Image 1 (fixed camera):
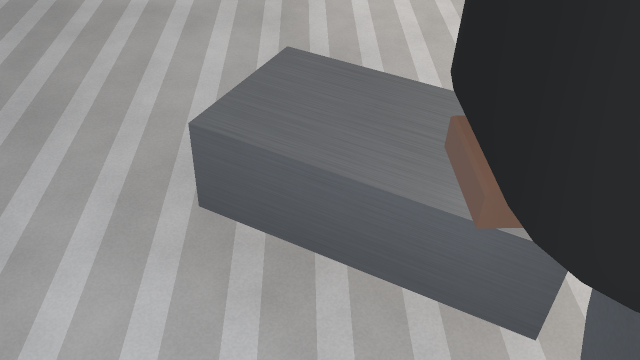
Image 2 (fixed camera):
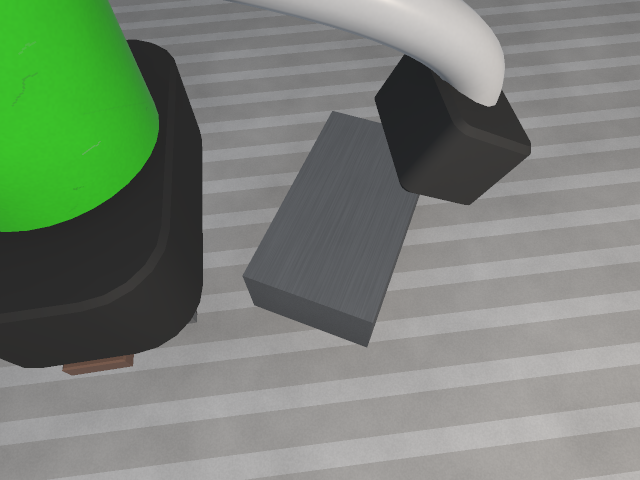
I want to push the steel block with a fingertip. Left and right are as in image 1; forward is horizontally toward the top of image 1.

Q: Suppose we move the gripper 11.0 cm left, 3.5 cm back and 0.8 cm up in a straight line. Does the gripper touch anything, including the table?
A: No.
